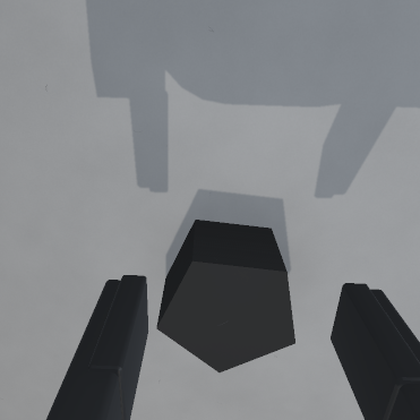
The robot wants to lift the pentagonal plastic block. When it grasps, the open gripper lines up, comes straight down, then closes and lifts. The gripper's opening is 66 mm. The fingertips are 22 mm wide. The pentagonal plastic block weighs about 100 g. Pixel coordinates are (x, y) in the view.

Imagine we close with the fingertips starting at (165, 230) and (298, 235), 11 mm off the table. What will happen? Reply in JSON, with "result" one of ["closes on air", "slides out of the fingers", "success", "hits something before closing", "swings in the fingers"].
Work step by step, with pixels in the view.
Way in: clear.
The fingers overlap it by 29 mm from their tips.
Width at the pads: 47 mm
Once gripped, the pads press on it about 20° from head-on.
Weight: about 100 g
Center of mass: (227, 290), 25 mm horizontally from the middle of where it's gripped
The pads can hold that.
Answer: {"result": "success"}
